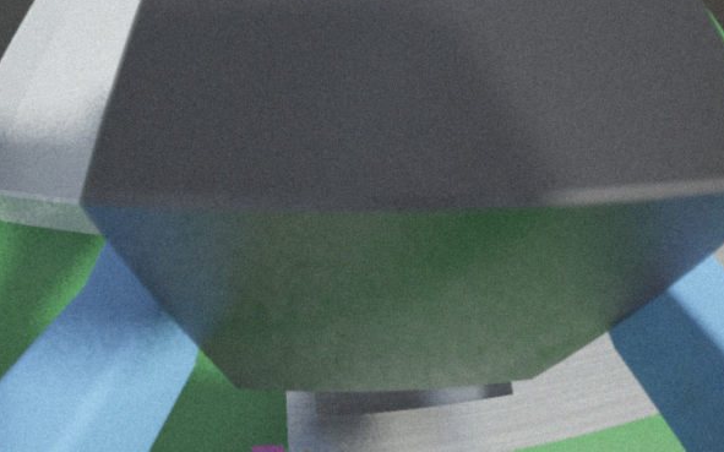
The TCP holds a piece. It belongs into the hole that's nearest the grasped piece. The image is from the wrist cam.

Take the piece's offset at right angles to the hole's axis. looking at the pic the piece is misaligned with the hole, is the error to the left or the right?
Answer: to the left
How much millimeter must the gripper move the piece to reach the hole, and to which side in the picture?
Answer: 10 mm to the right
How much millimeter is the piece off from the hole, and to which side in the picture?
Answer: 10 mm to the left
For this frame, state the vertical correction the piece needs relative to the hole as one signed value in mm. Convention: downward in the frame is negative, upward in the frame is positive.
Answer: +6 mm
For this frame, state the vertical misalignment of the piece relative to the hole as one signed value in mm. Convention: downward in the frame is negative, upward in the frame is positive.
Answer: -6 mm
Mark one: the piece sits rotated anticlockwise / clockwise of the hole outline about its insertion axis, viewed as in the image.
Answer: clockwise
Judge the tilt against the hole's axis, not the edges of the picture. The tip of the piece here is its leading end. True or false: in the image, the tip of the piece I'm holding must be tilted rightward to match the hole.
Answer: True
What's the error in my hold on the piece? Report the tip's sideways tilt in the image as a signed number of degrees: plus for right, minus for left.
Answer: -3°
